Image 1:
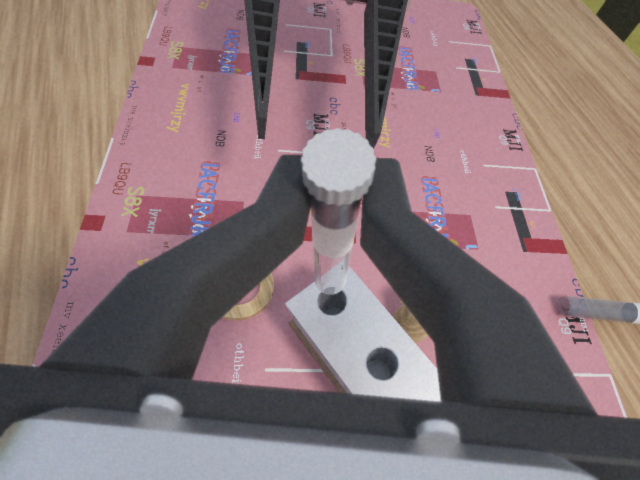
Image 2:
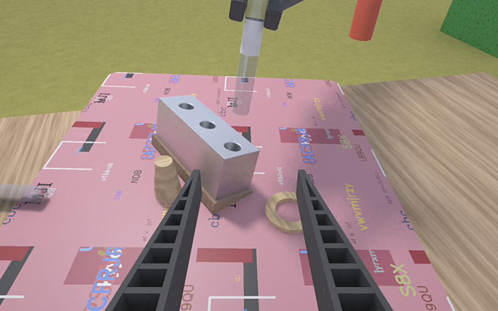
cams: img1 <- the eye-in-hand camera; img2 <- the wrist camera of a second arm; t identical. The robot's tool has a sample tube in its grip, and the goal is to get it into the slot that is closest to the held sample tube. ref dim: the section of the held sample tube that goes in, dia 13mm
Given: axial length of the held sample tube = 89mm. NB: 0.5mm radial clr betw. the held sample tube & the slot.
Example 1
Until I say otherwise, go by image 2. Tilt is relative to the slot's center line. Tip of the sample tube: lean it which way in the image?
Left
